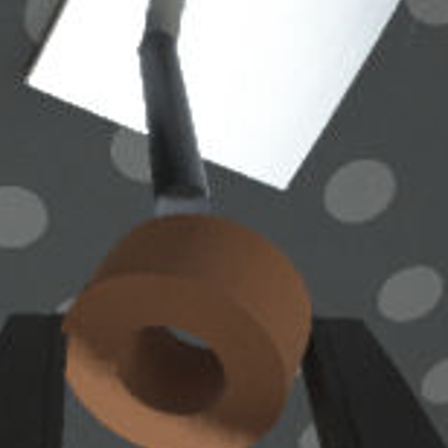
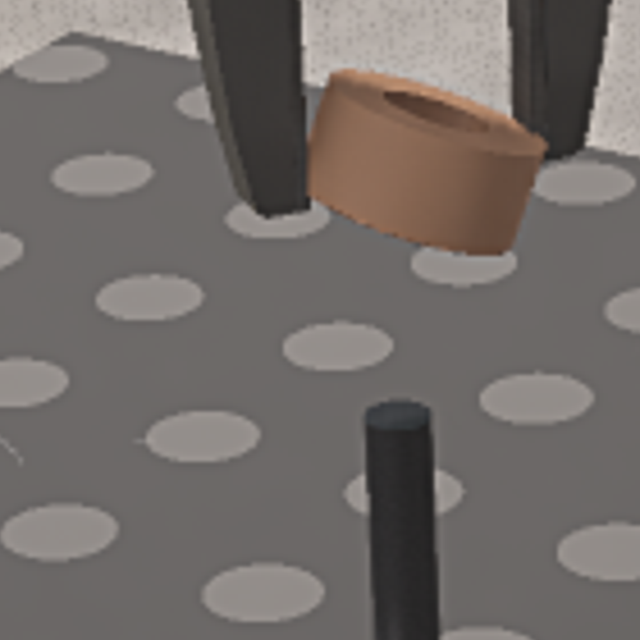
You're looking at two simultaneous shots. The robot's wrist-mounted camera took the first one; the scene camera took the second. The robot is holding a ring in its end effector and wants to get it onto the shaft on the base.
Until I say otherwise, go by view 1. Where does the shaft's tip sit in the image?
[183, 207]
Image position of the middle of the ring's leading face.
[204, 306]
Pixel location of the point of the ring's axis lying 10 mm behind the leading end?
[178, 354]
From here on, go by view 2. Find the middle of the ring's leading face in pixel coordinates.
[402, 212]
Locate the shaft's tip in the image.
[397, 415]
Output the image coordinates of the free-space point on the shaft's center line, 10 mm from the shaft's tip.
[395, 344]
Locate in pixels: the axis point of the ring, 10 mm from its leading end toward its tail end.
[428, 138]
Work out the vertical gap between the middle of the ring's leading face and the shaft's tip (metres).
0.0297
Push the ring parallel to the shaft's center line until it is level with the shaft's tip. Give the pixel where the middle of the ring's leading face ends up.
[411, 427]
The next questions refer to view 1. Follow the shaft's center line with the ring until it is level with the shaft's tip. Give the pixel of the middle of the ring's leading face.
[185, 185]
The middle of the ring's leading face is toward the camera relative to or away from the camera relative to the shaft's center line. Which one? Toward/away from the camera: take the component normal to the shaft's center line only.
Toward
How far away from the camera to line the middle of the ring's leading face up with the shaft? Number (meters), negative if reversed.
0.0039
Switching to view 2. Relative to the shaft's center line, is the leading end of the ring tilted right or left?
Left
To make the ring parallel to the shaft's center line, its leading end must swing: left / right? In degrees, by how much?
20° right
